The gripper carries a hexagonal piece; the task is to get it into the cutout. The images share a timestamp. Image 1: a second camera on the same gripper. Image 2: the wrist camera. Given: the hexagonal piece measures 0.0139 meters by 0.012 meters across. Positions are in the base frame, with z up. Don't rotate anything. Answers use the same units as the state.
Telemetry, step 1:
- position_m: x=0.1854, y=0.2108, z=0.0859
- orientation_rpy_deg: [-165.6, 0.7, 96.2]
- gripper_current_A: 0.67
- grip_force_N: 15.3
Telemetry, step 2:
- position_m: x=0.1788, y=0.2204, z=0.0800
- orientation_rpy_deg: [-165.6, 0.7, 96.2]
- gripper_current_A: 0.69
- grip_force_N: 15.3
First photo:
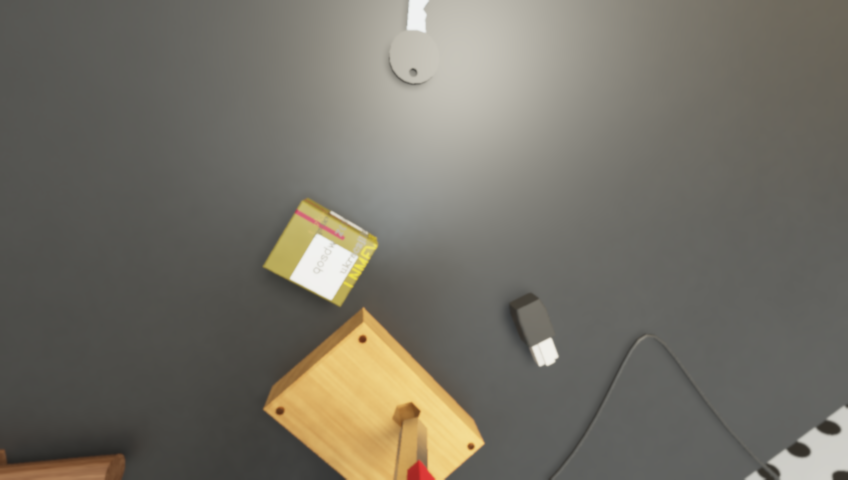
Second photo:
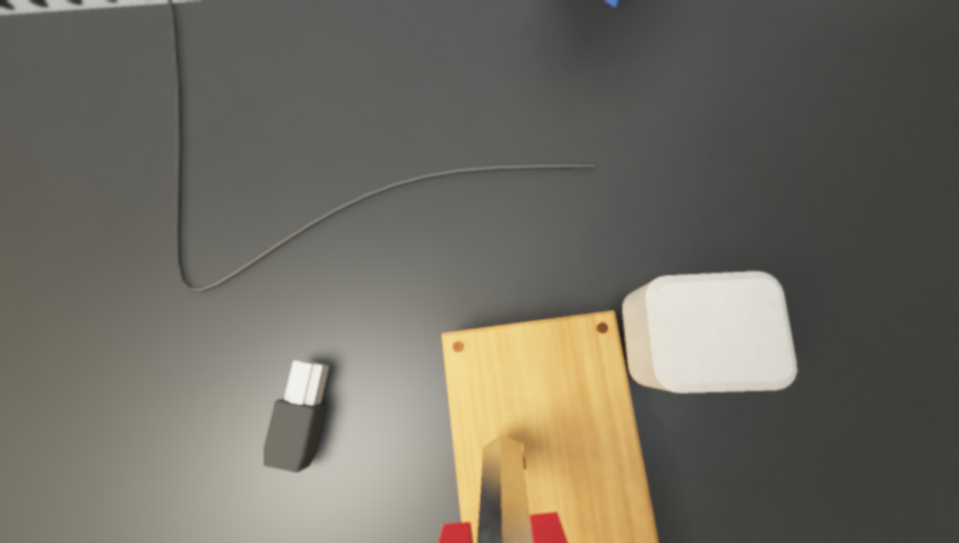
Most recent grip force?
15.3 N
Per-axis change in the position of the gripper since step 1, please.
x=-0.0066, y=0.0096, z=-0.0059
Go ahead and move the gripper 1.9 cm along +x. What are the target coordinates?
x=0.1978, y=0.2204, z=0.0800
